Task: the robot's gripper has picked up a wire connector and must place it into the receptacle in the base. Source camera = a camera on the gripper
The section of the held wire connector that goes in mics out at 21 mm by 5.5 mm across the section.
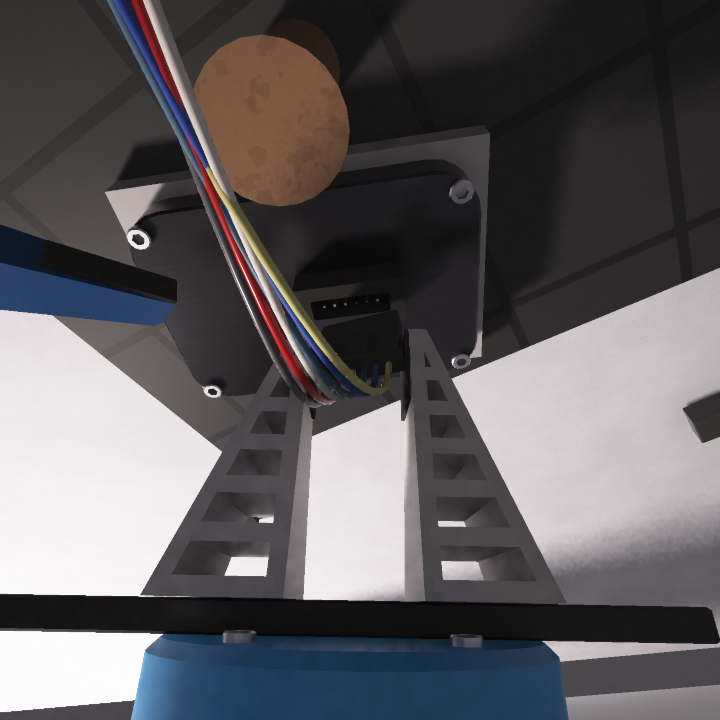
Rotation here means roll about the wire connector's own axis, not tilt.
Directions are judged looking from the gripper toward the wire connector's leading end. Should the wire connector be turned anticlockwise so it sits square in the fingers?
No

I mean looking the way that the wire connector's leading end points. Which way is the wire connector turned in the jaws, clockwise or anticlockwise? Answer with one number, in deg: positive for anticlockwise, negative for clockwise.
+18

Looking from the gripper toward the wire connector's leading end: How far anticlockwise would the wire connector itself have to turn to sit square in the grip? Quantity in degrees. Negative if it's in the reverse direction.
-18

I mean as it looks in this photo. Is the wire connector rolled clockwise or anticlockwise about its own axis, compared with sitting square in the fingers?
Anticlockwise
